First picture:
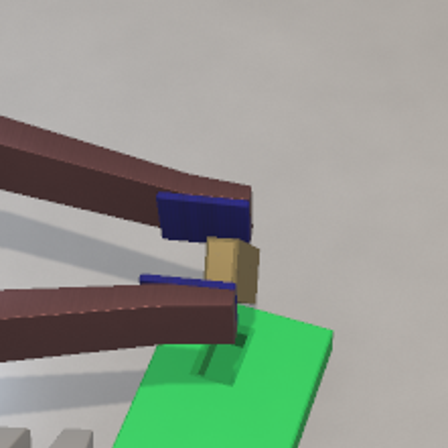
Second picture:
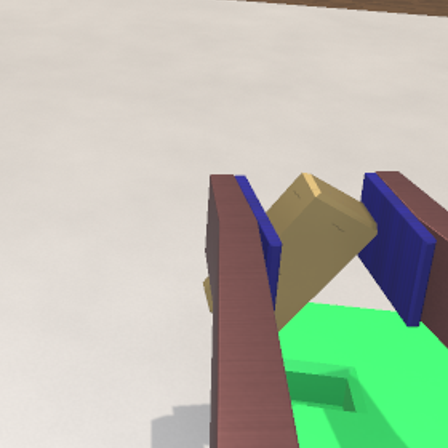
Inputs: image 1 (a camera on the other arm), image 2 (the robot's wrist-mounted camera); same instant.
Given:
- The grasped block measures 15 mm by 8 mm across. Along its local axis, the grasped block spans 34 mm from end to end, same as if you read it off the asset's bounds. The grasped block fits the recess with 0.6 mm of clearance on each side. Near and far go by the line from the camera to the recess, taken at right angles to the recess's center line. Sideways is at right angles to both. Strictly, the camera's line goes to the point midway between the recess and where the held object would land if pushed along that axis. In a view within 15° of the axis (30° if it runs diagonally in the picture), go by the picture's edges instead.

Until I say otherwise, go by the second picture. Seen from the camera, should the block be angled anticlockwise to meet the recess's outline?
No
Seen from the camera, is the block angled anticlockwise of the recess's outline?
Yes
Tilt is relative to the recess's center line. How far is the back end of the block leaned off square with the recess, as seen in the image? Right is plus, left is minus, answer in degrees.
31.8°
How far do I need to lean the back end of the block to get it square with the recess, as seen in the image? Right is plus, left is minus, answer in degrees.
-31.8°
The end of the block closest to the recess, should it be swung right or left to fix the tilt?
It should be swung right.
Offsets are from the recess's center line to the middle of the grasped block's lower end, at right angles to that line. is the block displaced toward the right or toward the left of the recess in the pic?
toward the left
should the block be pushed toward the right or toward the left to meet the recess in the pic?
toward the right
